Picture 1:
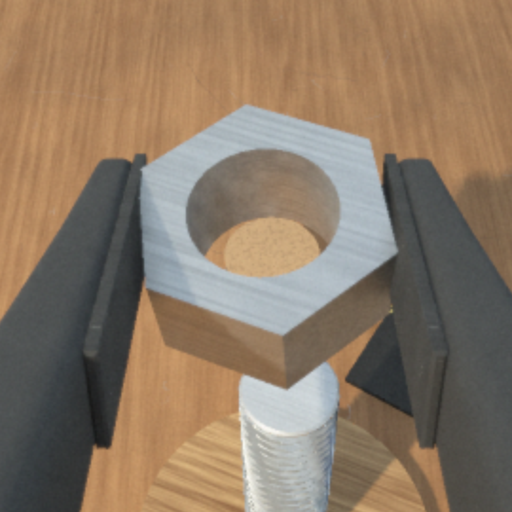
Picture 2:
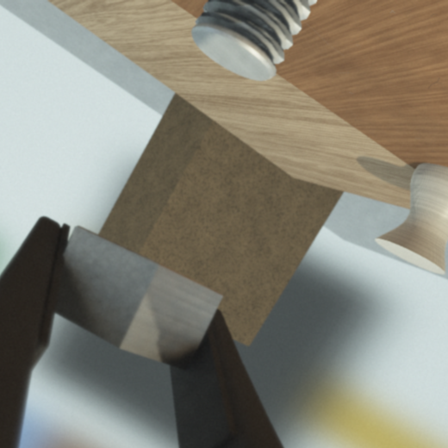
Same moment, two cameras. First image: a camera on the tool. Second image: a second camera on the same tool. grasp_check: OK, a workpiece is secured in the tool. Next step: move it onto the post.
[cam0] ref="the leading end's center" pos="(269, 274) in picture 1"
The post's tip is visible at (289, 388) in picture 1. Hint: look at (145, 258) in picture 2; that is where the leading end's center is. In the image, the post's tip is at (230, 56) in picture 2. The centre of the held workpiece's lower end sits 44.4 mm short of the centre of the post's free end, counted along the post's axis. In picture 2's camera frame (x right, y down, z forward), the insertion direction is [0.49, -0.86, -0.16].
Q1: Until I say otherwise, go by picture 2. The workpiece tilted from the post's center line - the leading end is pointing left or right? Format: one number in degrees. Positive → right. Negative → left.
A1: -3.9
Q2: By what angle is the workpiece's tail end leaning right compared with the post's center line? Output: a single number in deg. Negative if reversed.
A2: 3.9
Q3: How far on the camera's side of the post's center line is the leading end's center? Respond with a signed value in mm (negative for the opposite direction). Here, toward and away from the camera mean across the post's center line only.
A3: 4.2
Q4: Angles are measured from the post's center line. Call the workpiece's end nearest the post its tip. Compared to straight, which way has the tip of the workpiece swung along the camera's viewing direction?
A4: Away from the camera
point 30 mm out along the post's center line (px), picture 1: (292, 299)
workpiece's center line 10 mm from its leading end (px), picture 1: (265, 238)
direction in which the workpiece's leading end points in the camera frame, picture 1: [0.05, 0.55, 0.84]
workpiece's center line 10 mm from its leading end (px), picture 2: (125, 300)
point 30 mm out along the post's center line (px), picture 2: (158, 186)
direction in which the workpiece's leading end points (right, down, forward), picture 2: [0.43, -0.90, -0.08]
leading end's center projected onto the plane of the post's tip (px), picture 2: (255, 63)
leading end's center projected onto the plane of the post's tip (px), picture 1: (269, 414)
